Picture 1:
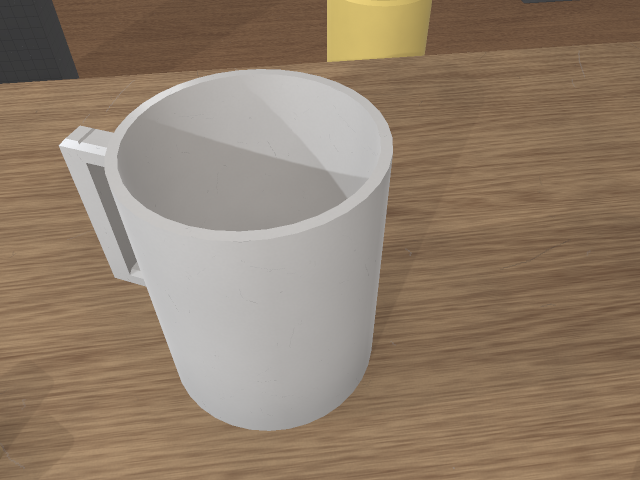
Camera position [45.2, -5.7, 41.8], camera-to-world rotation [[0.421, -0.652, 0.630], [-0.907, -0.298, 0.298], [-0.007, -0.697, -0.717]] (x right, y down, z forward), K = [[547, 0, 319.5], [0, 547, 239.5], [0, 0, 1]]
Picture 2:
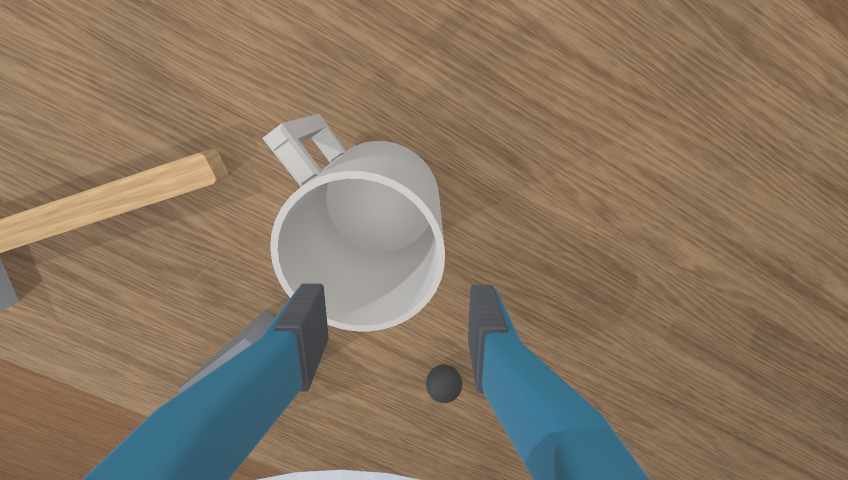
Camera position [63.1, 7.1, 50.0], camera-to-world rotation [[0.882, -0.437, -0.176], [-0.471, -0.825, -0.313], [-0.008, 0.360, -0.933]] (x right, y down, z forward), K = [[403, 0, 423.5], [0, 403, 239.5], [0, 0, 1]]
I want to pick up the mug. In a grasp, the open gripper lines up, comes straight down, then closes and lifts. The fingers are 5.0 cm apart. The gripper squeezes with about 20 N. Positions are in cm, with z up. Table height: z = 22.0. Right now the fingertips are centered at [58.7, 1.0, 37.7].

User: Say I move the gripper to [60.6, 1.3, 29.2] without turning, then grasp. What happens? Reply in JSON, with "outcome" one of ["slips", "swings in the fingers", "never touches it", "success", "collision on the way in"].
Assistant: {"outcome": "success"}

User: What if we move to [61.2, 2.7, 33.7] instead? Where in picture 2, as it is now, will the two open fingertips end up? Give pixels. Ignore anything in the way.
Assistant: [377, 205] and [496, 206]

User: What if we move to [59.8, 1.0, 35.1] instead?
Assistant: [364, 267] and [487, 268]
